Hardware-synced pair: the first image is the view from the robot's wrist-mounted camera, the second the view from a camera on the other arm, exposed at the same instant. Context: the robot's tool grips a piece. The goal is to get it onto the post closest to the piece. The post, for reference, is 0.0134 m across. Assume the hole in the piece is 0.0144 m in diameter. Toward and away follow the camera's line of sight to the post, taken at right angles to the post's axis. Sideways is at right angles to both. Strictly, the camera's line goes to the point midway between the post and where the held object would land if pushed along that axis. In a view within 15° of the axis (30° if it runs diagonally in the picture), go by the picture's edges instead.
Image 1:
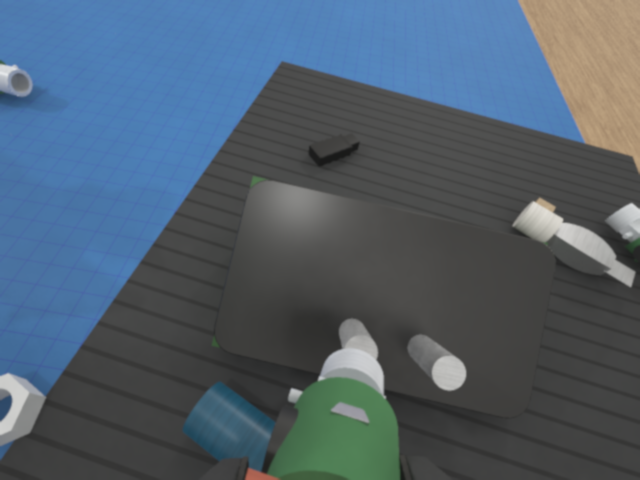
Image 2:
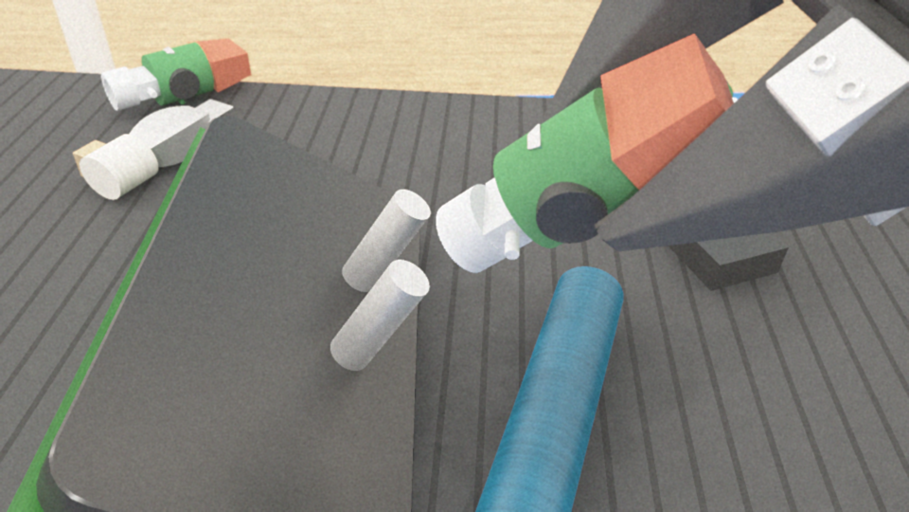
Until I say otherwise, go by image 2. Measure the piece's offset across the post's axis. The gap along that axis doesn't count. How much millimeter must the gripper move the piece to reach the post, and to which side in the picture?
4 mm to the left

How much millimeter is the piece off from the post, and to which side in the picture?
4 mm to the right

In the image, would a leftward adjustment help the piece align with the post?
Yes

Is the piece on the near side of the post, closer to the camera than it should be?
Yes

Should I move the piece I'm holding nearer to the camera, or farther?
I should move it farther.

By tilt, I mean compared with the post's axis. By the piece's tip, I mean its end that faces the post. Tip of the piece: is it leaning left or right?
Left.

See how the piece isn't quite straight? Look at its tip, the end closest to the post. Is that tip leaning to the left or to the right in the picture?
Left

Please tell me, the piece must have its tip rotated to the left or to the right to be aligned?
To the right.
